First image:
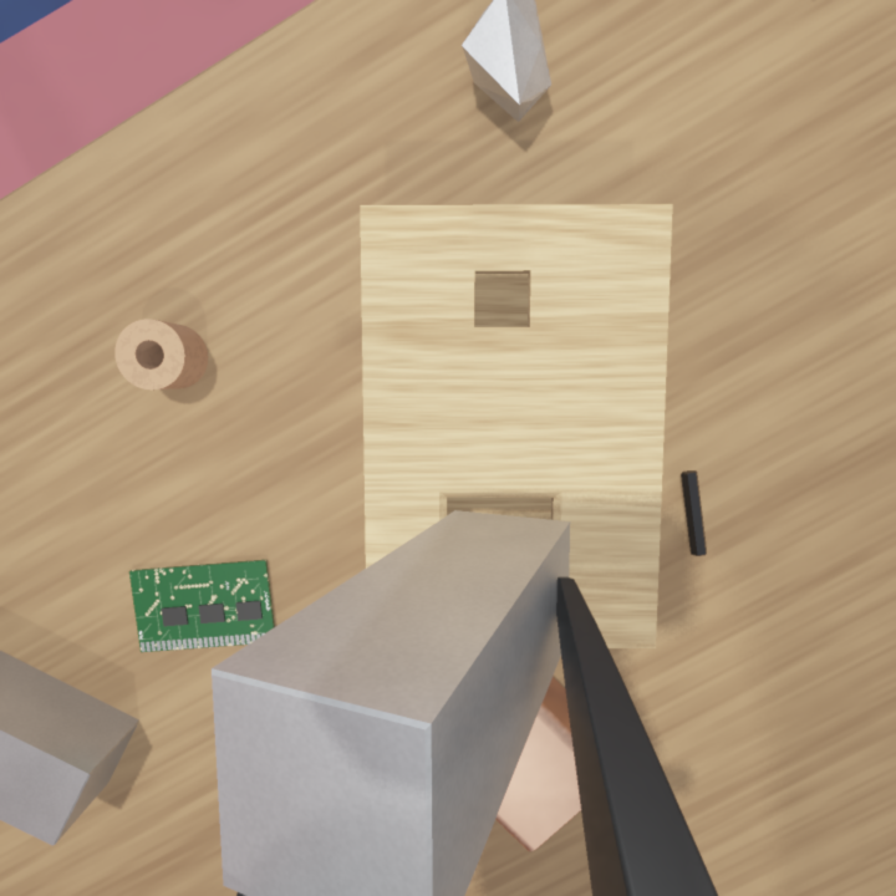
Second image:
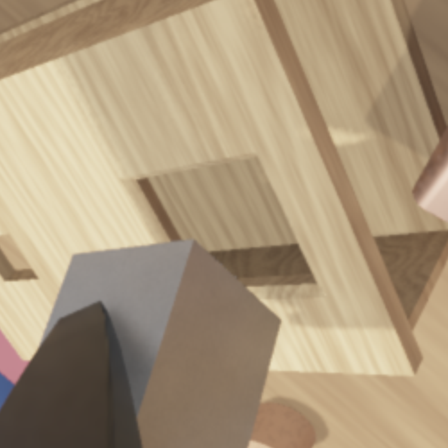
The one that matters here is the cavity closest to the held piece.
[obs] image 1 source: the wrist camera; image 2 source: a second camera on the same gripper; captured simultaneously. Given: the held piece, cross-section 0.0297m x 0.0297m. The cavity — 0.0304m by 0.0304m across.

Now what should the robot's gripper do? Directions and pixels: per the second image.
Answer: Swing the held piece's rear end 17 degrees left and 12 degrees towards the camera, pivoting on its tip. Shift the held piece 1.1 mm right and 0.8 mm away from the camera. Then slide it straight in.
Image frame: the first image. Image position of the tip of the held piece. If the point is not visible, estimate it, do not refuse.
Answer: (510,572)
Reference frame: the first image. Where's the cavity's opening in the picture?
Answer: (500,551)
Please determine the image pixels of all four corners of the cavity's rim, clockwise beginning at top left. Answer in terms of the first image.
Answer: (446,498), (554,499), (552,603), (446,602)
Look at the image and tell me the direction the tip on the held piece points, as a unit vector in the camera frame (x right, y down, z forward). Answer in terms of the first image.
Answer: [0.37, -0.11, 0.92]
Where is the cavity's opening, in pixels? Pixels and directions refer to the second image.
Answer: (219,236)
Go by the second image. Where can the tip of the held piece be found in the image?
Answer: (176,284)
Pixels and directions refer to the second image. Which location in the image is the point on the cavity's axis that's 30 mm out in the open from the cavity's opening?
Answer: (146,335)
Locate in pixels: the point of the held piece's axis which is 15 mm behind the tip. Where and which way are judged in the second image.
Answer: (154,354)
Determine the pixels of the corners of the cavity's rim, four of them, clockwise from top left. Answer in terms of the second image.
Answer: (130,184), (252,162), (313,290), (193,295)
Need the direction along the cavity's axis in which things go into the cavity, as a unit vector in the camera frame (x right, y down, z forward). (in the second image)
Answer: [0.54, -0.67, 0.51]
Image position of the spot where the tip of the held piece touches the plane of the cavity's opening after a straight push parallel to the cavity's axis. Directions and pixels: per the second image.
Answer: (216,230)
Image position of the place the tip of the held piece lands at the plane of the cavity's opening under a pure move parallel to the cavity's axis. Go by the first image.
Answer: (505,551)
